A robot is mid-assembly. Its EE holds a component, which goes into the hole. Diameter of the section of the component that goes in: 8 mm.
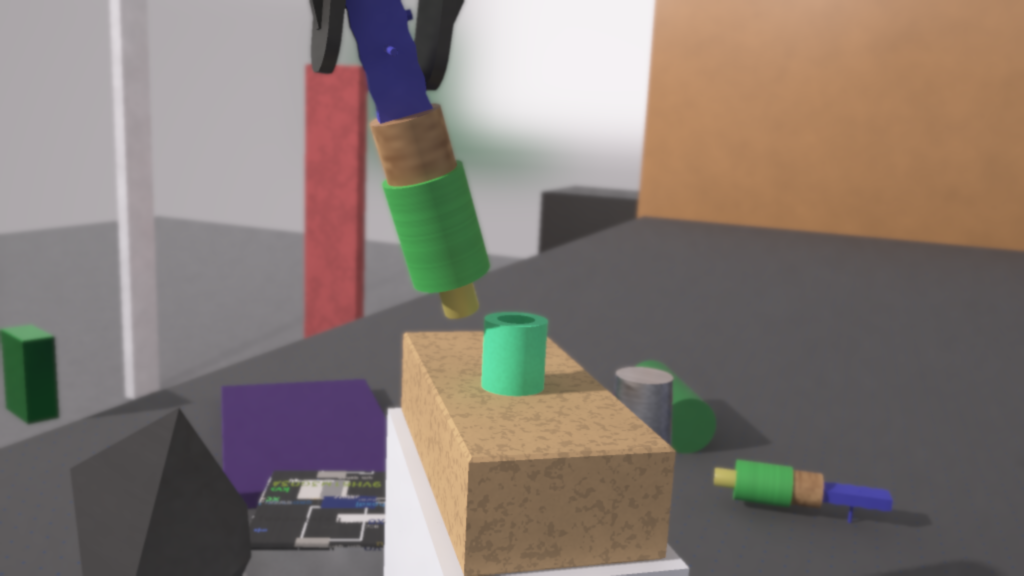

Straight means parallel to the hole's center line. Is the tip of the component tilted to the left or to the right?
The tip is tilted to the right.
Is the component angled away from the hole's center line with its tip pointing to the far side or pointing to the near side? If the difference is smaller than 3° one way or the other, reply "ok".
Far side
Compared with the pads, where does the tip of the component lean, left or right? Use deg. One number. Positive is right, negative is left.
25
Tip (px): (462, 311)
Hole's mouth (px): (516, 319)
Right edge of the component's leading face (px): (479, 307)
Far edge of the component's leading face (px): (462, 304)
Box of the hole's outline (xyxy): [497, 314, 535, 323]
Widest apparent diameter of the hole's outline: 38 px
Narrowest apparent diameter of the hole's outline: 9 px
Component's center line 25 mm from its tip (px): (432, 207)
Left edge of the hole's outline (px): (497, 318)
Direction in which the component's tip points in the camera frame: [0.23, 0.89, 0.39]
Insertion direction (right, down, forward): [-0.05, 0.98, 0.20]
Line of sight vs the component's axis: 67°
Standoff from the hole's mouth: 1.5 mm
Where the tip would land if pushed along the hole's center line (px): (462, 317)
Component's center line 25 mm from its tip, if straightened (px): (466, 199)
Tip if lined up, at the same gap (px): (516, 312)
